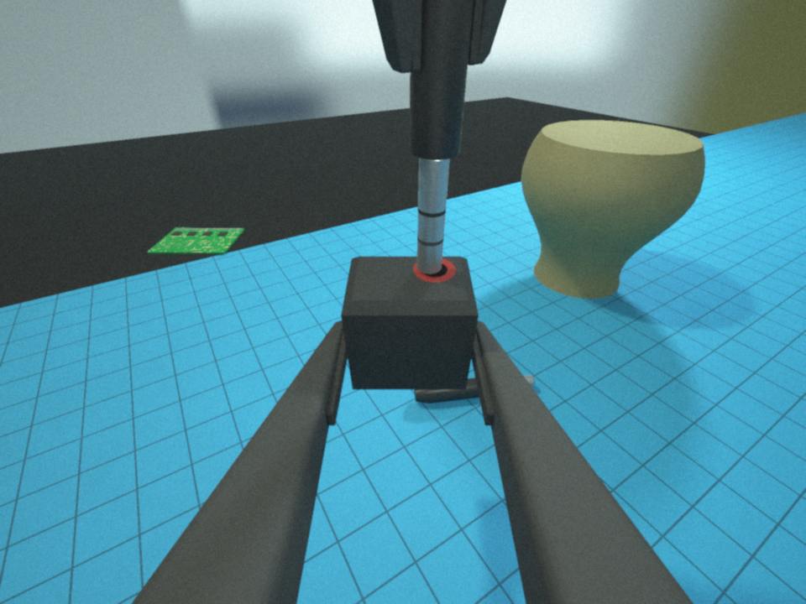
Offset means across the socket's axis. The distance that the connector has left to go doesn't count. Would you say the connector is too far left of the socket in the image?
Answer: Yes
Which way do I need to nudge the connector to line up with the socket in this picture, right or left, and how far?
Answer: Right, 1 mm
